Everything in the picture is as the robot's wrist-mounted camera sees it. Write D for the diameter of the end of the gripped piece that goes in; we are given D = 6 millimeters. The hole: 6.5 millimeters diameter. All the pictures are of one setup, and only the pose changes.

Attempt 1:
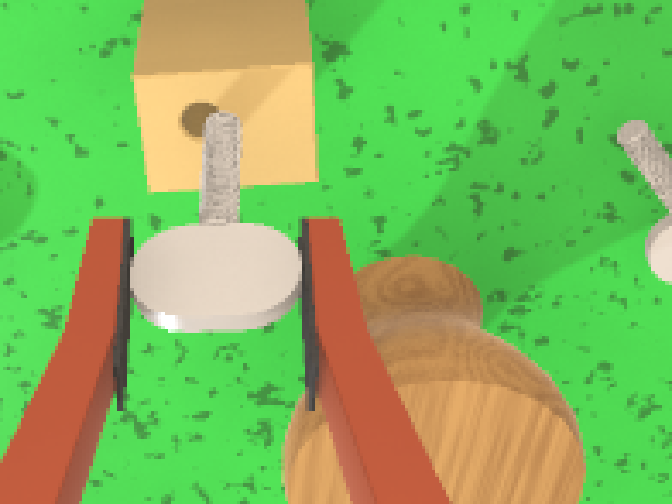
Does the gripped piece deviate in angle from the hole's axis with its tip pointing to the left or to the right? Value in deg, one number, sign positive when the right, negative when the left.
1
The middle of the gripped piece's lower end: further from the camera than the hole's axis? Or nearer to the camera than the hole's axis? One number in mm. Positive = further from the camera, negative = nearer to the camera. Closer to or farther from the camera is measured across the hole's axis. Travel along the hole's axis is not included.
-0.3
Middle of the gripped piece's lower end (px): (223, 124)
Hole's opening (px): (202, 121)
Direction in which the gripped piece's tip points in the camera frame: [0.04, -0.74, 0.67]

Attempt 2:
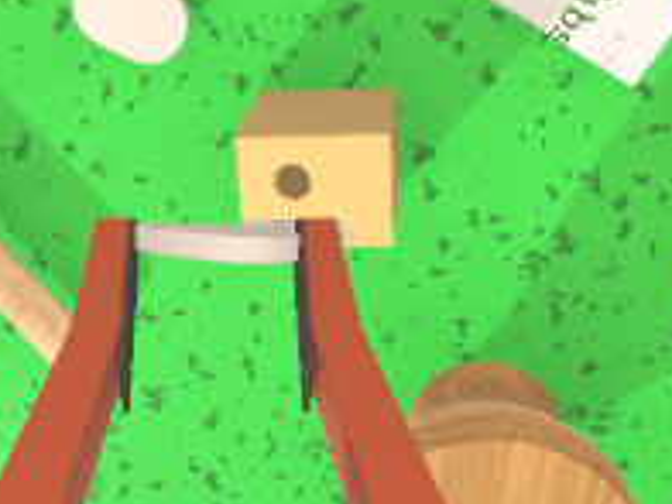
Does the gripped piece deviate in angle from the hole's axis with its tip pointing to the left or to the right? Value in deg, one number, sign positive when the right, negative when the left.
31
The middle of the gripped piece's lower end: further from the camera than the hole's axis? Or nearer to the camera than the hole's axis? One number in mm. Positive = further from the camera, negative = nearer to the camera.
-2.5
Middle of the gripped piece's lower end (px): (334, 236)
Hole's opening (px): (292, 182)
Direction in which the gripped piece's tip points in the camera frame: [0.60, -0.02, 0.80]

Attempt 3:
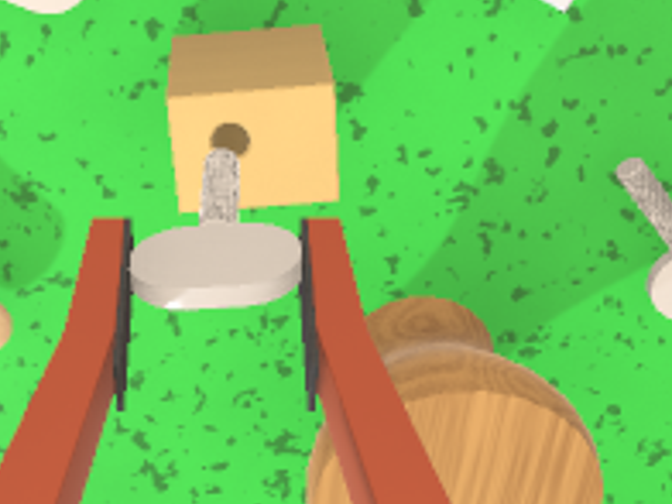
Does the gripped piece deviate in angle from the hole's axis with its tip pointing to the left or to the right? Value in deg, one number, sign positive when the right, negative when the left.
2
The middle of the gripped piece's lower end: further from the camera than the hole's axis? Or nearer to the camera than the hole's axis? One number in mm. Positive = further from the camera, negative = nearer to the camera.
-0.1
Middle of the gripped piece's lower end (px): (221, 164)
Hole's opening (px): (230, 141)
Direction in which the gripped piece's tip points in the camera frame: [0.03, -0.50, 0.87]

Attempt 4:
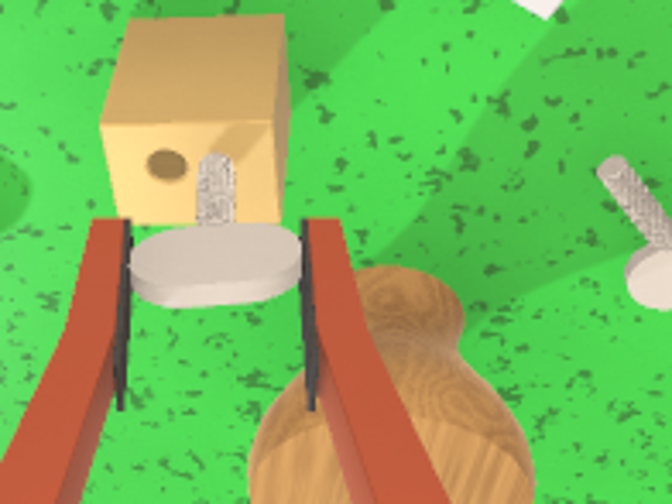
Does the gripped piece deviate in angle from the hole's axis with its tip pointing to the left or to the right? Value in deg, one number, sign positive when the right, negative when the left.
-3
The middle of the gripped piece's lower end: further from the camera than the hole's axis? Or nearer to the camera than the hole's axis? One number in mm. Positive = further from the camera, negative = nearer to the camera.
-2.5
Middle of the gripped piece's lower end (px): (215, 168)
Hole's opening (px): (167, 167)
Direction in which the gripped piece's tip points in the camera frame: [0.00, -0.47, 0.88]

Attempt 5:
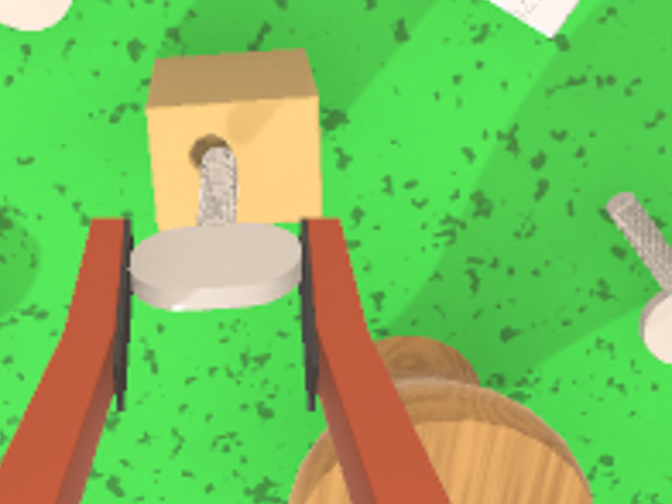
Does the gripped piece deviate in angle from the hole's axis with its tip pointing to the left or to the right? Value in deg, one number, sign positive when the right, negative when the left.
1
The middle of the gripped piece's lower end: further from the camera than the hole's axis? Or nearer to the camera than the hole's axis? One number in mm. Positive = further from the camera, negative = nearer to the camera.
0.1
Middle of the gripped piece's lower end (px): (219, 163)
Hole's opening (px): (211, 155)
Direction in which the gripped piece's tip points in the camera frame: [0.02, -0.50, 0.86]
